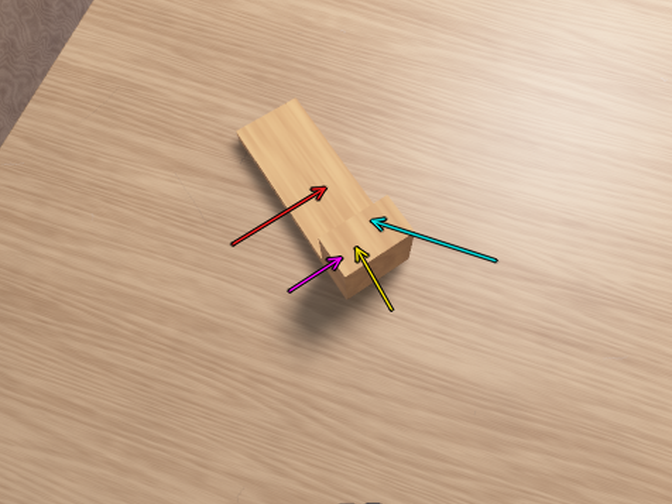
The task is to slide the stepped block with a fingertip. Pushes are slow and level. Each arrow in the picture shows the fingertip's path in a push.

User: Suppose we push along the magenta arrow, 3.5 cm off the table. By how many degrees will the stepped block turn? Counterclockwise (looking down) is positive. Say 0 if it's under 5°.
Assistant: 8
